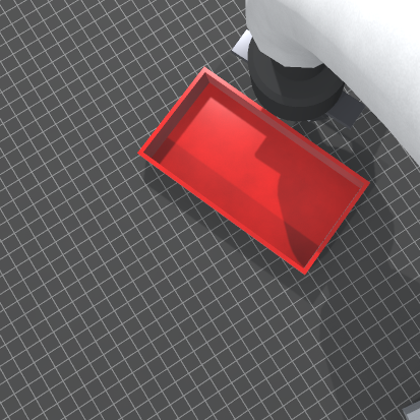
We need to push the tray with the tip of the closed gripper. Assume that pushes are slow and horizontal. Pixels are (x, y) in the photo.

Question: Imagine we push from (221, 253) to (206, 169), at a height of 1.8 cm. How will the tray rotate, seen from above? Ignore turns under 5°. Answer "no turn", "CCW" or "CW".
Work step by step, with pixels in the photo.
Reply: In the photo, it goes mostly up.
The center of mass is at (254, 172).
The push's line passes left of the center of mass.
Pushing up, left of the center of mass, turns it clockwise.
Answer: CW
